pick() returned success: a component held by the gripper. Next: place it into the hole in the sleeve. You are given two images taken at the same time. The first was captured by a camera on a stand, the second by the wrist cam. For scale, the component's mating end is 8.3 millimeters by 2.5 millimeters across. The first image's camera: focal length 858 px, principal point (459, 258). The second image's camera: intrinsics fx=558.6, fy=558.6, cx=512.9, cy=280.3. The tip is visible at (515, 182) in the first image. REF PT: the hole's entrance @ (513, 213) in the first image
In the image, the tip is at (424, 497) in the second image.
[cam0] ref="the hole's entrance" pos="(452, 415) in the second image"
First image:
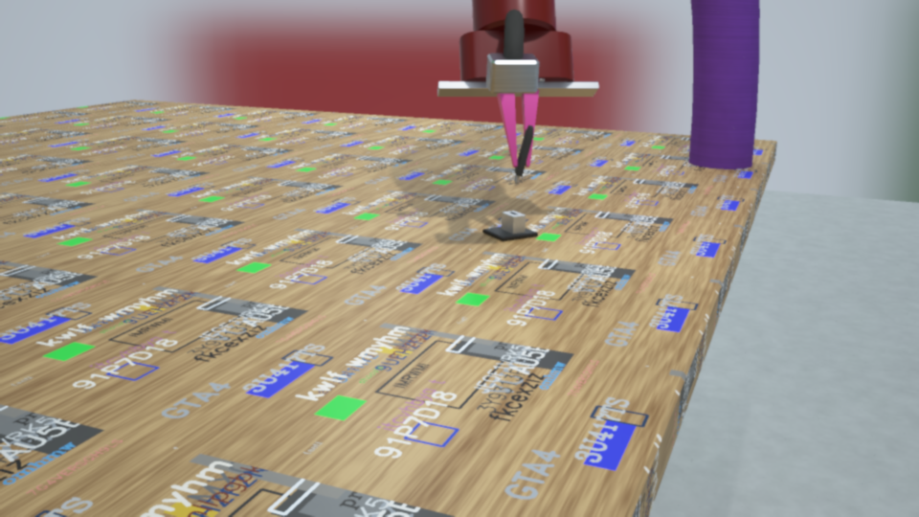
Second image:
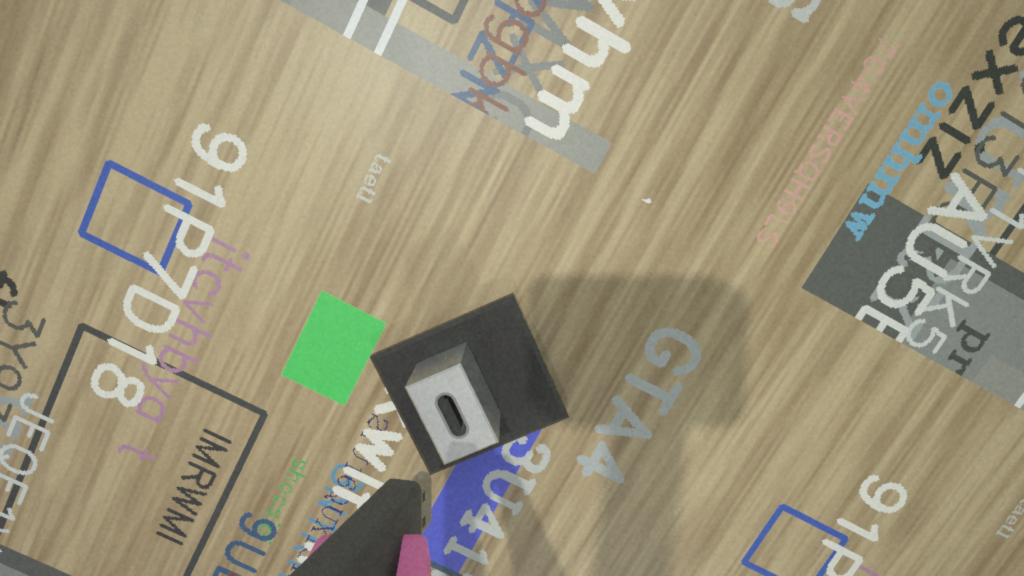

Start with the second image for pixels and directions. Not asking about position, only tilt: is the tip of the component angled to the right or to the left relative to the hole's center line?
Right
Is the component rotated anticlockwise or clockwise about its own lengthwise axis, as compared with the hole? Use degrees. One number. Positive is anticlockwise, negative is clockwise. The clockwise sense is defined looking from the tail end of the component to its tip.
-24
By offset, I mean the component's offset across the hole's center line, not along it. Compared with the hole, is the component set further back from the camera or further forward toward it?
Further back
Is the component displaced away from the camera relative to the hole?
Yes
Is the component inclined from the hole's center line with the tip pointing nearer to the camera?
No
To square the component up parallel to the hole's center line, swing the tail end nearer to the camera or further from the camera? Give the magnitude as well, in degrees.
Further, 3°
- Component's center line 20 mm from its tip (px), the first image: (522, 158)
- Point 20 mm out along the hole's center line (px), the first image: (514, 189)
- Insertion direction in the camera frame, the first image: [-0.01, 0.96, 0.29]
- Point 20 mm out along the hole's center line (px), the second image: (438, 469)
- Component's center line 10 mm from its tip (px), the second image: (395, 532)
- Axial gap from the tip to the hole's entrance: 25 mm
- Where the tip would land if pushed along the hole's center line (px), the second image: (444, 423)
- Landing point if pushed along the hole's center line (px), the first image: (515, 213)
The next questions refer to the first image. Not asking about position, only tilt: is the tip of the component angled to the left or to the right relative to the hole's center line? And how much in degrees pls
Left, 13°
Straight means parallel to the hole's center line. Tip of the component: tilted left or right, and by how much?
Left by 13°
